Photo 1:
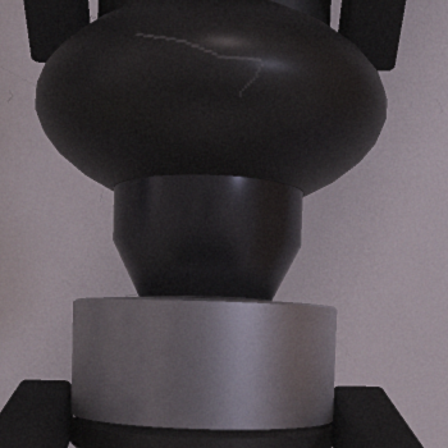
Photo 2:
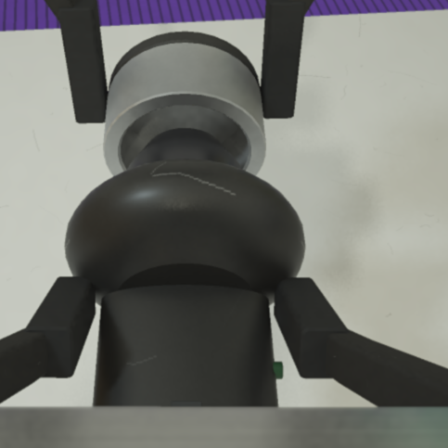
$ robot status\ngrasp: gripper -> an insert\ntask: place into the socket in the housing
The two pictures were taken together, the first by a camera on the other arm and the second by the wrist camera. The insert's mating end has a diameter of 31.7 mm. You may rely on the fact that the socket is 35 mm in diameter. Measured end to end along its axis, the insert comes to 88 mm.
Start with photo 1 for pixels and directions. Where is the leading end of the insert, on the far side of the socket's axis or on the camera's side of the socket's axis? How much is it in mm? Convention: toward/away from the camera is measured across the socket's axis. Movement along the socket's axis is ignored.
0.0 mm
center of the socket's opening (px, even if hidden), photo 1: [205, 304]
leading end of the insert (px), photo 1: [205, 299]
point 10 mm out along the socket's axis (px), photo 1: [207, 244]
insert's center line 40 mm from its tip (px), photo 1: [212, 58]
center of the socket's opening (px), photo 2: [184, 155]
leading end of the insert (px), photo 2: [184, 158]
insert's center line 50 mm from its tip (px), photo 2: [185, 322]
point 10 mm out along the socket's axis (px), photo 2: [184, 183]
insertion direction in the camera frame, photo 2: [0.00, -0.83, 0.55]
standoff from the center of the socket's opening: 0.8 mm
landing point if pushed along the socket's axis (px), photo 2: [184, 155]
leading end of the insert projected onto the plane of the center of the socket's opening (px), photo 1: [205, 304]
